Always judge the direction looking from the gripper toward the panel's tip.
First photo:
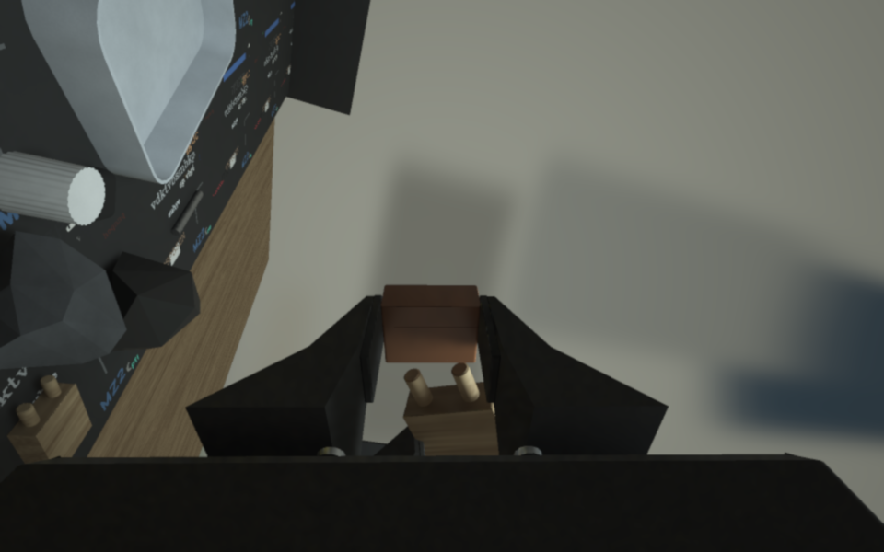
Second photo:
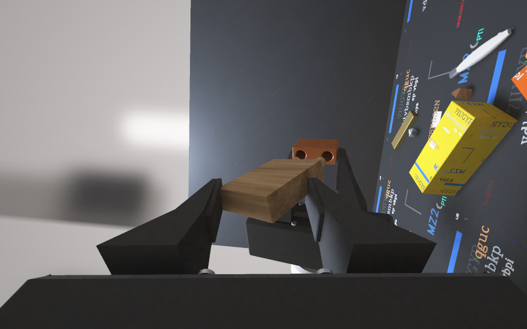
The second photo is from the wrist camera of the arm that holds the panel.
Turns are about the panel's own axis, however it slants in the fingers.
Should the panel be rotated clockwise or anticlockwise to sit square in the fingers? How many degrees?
clockwise, 14°
